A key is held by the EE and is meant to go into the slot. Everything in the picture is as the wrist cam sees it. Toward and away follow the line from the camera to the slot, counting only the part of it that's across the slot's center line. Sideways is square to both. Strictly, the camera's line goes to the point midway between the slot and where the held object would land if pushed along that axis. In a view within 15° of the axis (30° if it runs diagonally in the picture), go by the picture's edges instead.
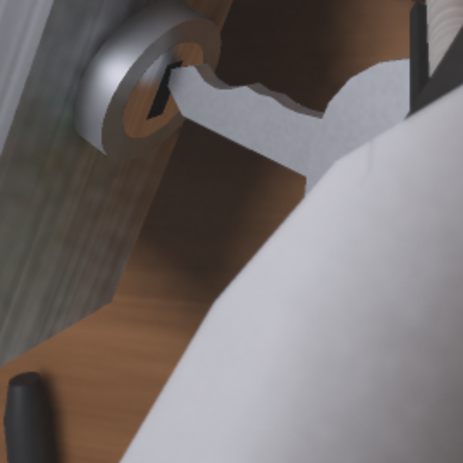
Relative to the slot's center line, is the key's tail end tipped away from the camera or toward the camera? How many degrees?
9° toward
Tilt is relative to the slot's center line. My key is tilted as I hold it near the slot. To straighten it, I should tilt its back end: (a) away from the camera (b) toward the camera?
a
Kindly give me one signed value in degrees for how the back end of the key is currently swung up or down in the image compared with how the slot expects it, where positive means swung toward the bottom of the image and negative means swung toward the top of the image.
-7°
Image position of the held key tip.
[176, 76]
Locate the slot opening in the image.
[164, 89]
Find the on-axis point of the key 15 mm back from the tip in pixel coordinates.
[277, 123]
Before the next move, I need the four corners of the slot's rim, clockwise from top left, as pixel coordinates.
[167, 64], [183, 59], [162, 114], [145, 120]
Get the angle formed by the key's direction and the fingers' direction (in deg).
60
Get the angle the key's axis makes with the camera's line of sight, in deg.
54
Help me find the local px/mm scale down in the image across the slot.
8.7
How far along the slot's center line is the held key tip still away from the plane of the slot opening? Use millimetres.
0.4 mm
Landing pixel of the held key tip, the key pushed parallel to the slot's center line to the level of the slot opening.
[174, 74]
